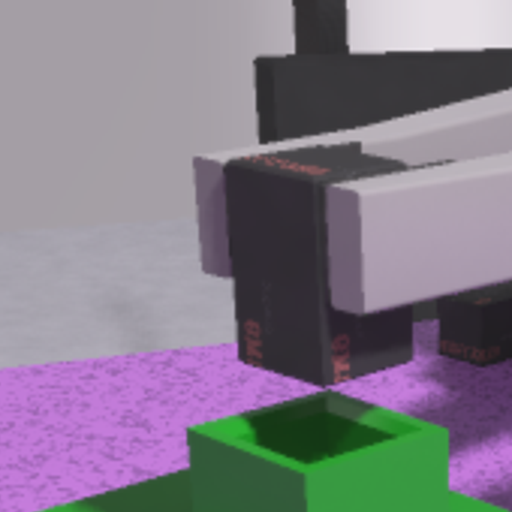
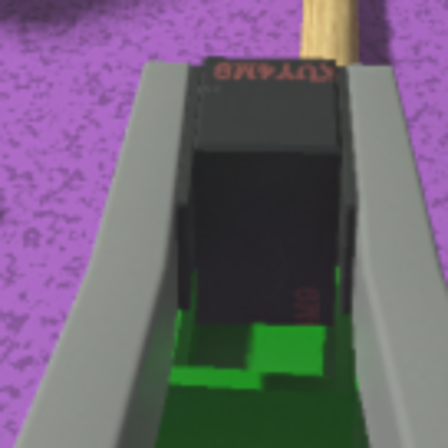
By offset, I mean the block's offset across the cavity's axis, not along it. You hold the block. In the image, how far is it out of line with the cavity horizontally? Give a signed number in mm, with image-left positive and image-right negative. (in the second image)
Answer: -0.6 mm
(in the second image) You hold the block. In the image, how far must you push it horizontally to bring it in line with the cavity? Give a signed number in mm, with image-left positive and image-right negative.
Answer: +0.6 mm
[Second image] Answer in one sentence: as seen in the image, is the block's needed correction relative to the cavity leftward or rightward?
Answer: Its needed correction is leftward.
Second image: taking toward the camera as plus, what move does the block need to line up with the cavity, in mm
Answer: -2.6 mm
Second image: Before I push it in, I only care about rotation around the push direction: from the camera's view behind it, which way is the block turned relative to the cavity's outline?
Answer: Counterclockwise
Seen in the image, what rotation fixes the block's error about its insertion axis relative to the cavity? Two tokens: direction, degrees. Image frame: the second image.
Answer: clockwise 3
